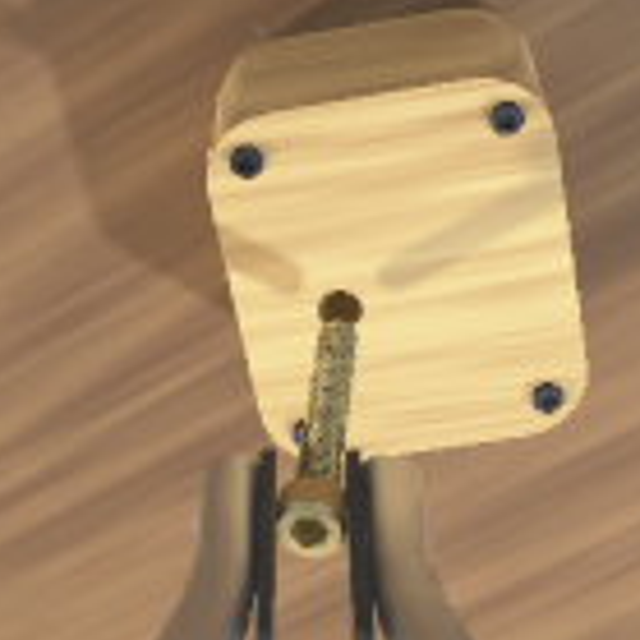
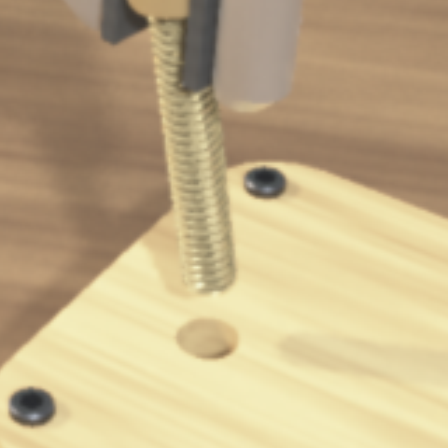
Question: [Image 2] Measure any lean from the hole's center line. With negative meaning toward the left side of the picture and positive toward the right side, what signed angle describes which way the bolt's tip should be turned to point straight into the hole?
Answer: -8°
